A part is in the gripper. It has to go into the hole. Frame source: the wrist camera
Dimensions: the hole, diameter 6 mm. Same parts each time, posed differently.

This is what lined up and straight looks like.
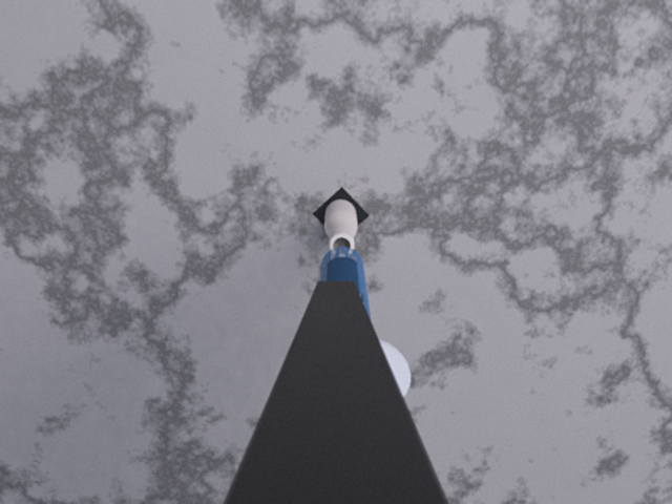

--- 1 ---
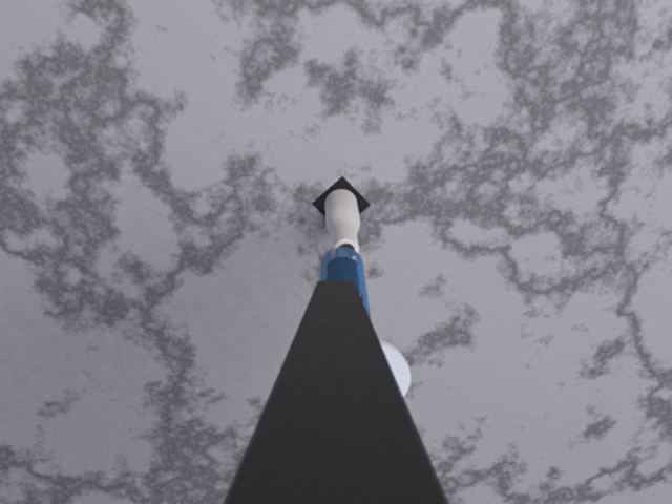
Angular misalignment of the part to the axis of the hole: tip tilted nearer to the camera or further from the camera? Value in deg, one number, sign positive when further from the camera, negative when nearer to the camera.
8
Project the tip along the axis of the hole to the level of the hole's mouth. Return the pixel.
[341, 251]

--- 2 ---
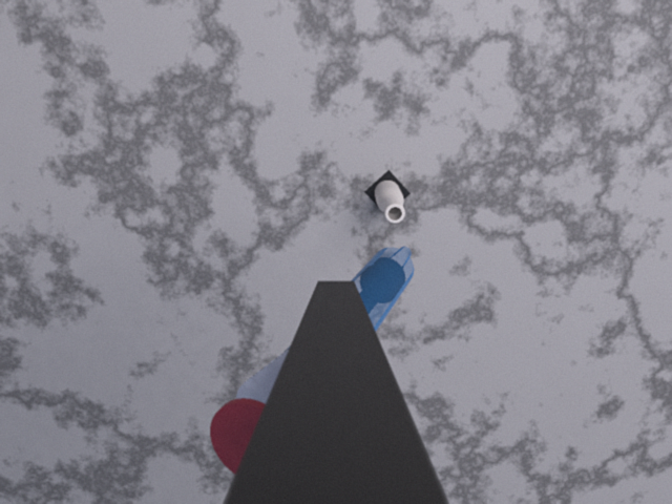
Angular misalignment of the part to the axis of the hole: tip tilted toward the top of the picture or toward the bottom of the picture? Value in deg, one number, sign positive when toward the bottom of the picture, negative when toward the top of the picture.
-1
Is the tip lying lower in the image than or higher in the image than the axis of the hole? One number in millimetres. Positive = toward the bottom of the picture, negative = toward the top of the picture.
-3.9
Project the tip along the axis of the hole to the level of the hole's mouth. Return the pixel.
[388, 204]

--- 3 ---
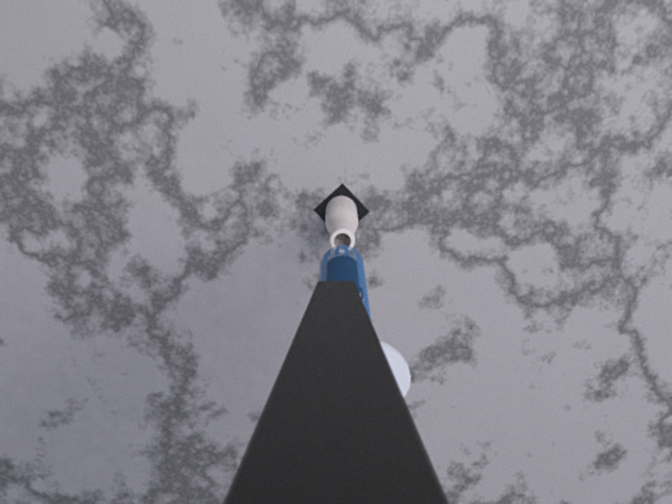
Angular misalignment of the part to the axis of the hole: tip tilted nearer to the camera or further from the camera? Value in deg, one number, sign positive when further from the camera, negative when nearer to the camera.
0
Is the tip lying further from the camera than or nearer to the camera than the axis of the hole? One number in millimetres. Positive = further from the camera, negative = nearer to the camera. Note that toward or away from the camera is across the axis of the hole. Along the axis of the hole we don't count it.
0.2
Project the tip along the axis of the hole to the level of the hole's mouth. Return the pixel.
[341, 241]

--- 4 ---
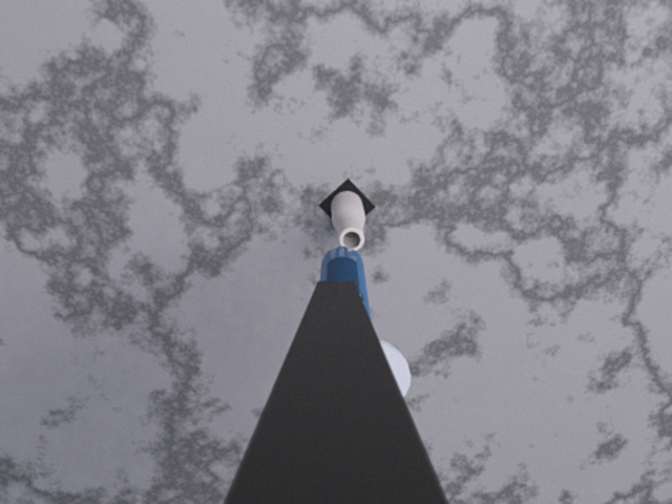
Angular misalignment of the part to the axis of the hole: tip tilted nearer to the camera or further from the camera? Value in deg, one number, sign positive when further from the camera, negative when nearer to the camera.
2
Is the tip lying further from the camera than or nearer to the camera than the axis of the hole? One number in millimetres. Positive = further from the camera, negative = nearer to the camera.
1.5
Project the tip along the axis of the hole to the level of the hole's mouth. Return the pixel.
[341, 245]

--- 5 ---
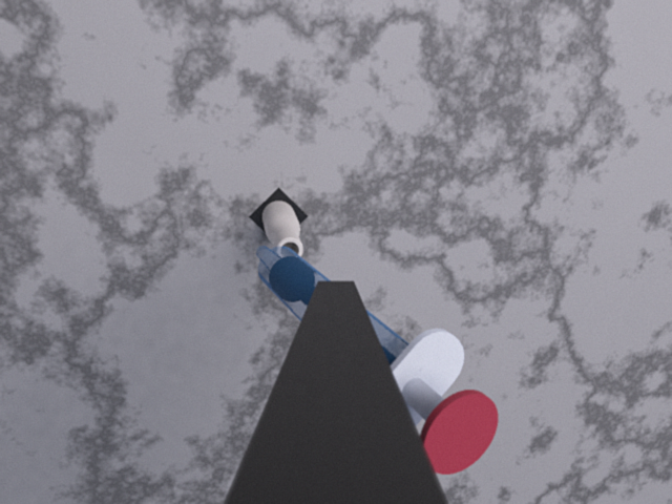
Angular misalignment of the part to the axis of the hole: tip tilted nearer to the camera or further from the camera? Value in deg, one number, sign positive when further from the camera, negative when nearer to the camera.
-4
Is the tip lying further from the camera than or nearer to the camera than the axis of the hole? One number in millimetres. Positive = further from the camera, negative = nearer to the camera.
-2.2
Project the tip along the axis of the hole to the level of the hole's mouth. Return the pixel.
[262, 251]

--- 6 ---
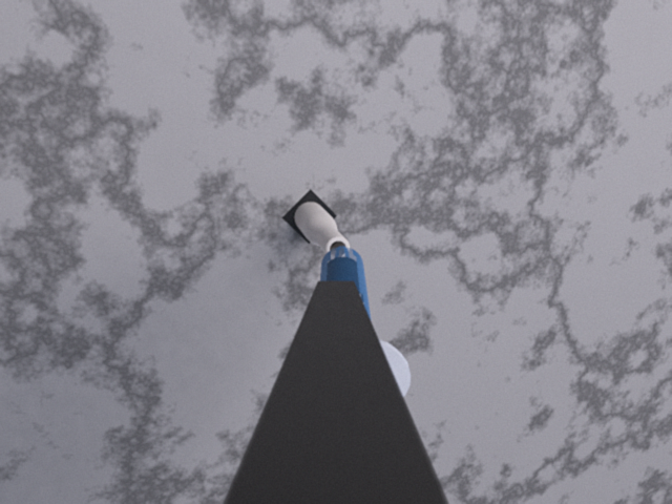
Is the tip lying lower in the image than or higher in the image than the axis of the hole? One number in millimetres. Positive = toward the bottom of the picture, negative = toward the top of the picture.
-2.0
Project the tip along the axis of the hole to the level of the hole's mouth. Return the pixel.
[334, 243]

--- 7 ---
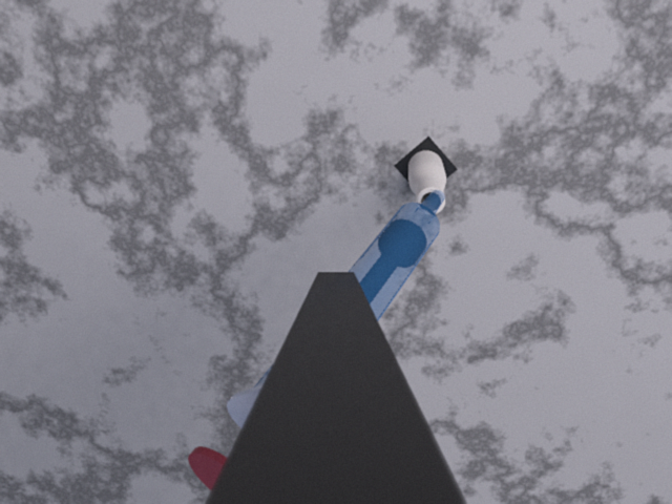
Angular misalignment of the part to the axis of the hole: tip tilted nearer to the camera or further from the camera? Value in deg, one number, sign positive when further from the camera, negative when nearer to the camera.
-12
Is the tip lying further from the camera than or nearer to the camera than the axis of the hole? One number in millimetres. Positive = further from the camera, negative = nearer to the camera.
-2.0
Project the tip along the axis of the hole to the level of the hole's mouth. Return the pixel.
[437, 194]
